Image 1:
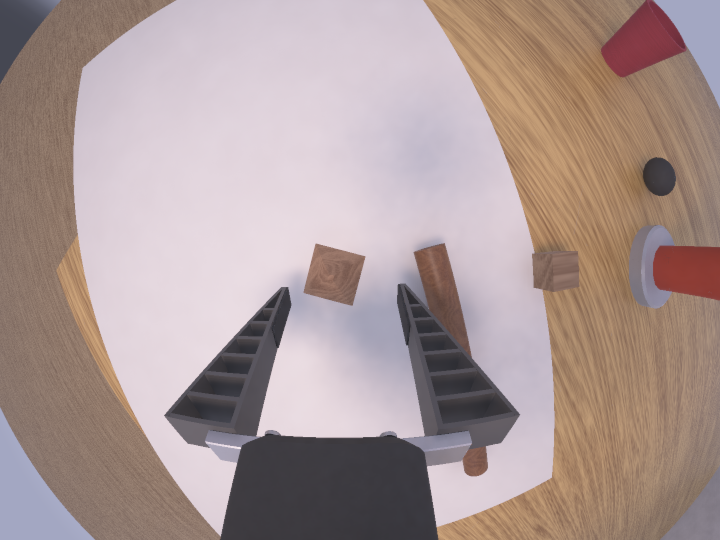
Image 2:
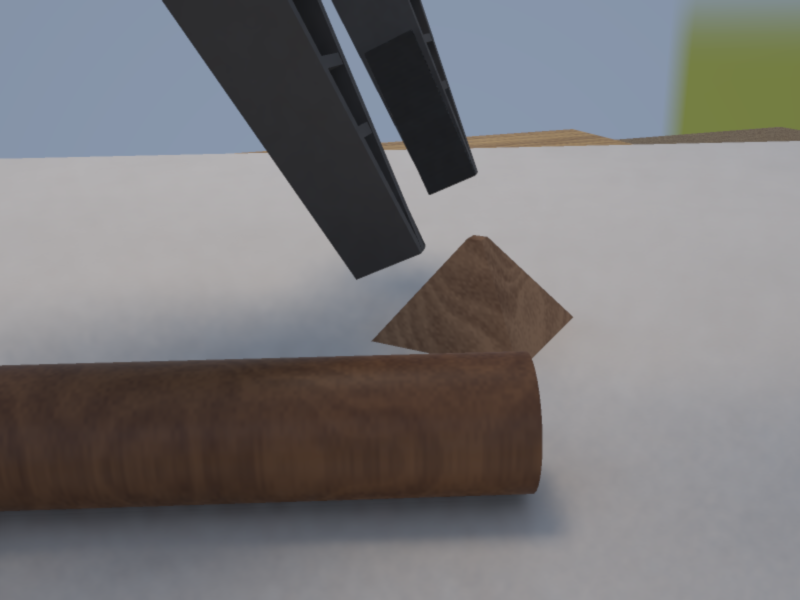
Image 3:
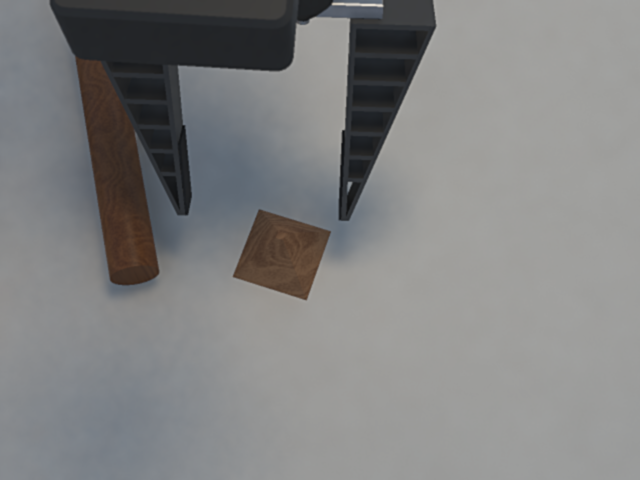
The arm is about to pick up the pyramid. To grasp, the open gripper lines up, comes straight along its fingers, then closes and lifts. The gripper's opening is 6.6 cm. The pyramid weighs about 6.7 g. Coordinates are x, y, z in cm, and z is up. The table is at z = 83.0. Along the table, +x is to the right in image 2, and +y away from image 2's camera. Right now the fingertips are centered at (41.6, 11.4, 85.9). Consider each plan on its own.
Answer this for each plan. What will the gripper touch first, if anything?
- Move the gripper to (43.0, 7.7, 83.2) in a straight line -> The rod
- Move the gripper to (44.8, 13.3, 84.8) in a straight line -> Nothing
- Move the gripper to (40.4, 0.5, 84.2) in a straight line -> The rod
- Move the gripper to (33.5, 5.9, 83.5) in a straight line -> The rod
